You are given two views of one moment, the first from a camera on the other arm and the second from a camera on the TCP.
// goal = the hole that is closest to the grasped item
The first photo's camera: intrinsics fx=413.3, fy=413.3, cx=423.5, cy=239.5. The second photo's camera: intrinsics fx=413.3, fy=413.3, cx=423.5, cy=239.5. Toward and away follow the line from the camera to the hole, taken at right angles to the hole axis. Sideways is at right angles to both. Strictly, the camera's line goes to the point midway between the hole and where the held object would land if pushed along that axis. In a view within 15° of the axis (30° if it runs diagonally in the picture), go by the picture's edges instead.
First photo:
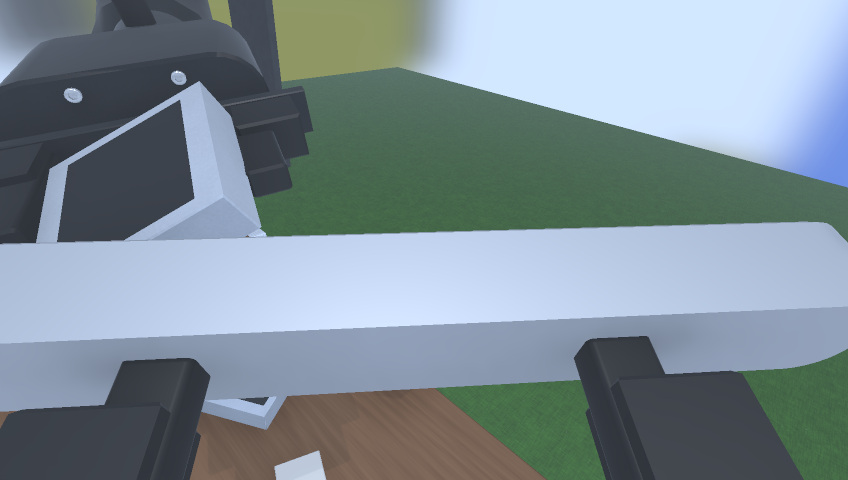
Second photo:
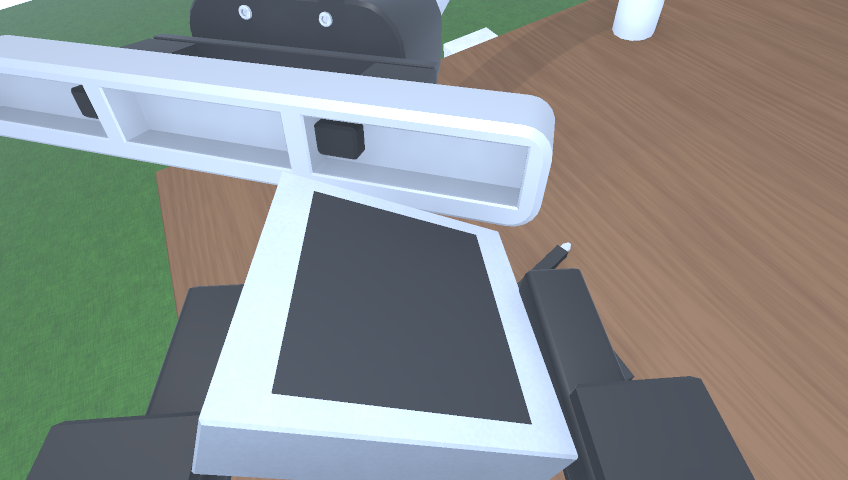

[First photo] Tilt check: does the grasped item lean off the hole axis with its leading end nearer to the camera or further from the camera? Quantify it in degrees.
nearer, 14 deg

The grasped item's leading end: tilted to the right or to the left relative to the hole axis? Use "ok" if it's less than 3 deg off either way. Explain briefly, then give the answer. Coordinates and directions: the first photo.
Leading end at (148, 268)
50 mm back along its center line: (144, 159)
If it were straight, that would be at (200, 151)
The difference has a component of 46.9 px to the left
At about 3.46 px/mm, that's 46.9 / 3.46 = 13.6 mm
Its rear end leans asin(13.6 / 50) = 16° that way, so its leading end points to the right
=> right

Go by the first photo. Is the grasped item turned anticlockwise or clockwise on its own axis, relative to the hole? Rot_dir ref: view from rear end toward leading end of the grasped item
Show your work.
Across its leading end, its midline runs from (55, 323) to (242, 213)
Matched to the hole, that would run from (19, 305) to (259, 236)
So it's rolled about 21° clockwise
=> clockwise

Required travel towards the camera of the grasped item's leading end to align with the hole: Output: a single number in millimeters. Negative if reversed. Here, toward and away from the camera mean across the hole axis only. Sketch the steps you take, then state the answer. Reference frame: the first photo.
The first photo: leading end at (148, 268), hole at (92, 275)
The second photo: leading end at (389, 225), hole at (408, 162)
Let g be the gap along the axis, d the offset away from the first photo's camera, and s the offset to the right in the first photo
s ≈ 9.9 mm
In the first photo it looks 5.7 mm out along the axis: 0.87 g - 0.49 d + 0.02 s = 5.7
In the second photo it looks 4.8 mm across the axis (right is positive): 0.92 d - 0.39 s = 4.8
Solving: g = 11.6 mm, d = 9.4 mm
=> 9.4

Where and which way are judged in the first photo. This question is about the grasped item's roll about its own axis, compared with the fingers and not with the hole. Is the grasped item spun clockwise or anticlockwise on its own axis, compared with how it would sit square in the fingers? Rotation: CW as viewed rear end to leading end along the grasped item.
clockwise
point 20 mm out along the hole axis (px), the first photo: (127, 210)
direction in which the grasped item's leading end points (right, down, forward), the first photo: [0.42, 0.70, -0.58]
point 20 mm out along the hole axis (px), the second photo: (383, 201)
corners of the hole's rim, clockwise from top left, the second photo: (302, 116), (528, 148), (516, 208), (311, 173)
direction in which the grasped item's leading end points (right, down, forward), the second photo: [-0.09, -0.64, 0.77]
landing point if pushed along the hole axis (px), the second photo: (402, 203)
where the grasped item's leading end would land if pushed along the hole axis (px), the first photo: (132, 306)
